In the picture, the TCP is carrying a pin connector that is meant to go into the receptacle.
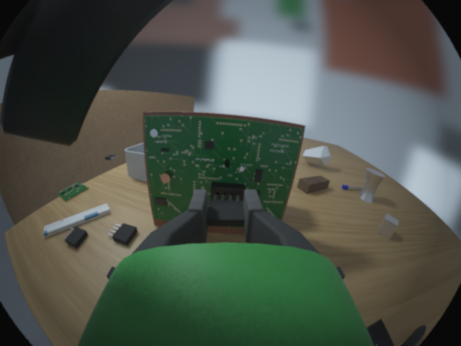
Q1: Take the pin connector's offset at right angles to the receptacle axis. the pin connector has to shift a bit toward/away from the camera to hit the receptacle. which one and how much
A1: away, 4.2 mm
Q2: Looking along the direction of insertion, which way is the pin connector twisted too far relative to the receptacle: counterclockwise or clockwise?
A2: counterclockwise
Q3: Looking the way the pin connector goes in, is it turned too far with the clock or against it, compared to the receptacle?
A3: Against it
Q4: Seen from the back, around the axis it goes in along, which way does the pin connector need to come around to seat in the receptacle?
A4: Clockwise
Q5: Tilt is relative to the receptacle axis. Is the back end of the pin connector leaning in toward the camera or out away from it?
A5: away
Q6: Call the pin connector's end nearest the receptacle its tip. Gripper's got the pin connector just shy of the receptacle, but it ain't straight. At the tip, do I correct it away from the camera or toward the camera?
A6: Away
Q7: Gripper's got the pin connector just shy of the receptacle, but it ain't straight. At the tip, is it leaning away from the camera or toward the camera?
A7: Toward
